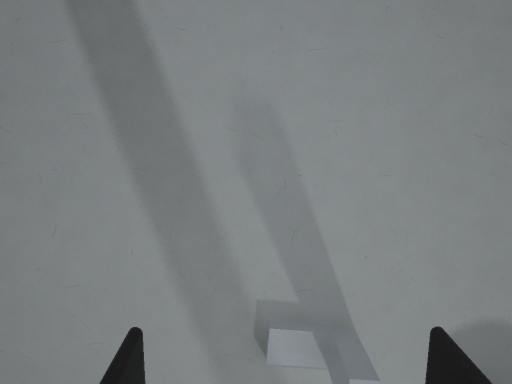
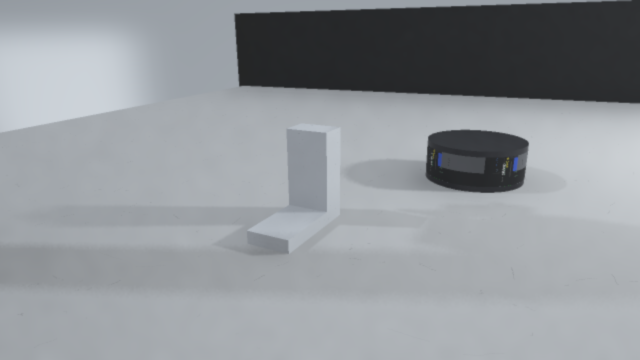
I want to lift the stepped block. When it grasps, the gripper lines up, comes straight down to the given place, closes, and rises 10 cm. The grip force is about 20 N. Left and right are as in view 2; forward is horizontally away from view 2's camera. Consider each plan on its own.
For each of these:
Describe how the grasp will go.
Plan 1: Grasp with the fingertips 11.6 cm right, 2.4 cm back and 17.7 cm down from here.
A finger hits the stepped block on the way in.
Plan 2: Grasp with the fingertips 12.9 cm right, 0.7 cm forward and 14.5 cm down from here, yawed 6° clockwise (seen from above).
It's held firmly, and lifts cleanly.
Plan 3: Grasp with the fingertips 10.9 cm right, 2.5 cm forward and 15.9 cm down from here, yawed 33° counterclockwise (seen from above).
It slips out as the fingers close.
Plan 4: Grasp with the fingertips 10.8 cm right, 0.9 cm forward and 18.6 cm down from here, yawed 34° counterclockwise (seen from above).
It slips out as the fingers close.
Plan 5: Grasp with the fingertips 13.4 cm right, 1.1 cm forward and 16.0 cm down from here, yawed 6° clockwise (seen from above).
It's held firmly, and lifts cleanly.
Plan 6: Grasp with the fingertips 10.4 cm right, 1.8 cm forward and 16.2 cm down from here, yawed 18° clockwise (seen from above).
A finger catches its edge, and pushes it aside.
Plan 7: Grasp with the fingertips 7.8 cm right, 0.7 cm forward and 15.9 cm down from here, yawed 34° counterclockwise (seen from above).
The fingers miss it, and close on air.
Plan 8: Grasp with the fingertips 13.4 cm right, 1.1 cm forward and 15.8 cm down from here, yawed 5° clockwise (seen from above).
It's held firmly, and lifts cleanly.
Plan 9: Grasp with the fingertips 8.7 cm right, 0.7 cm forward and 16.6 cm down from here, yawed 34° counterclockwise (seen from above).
The fingers miss it, and close on air.
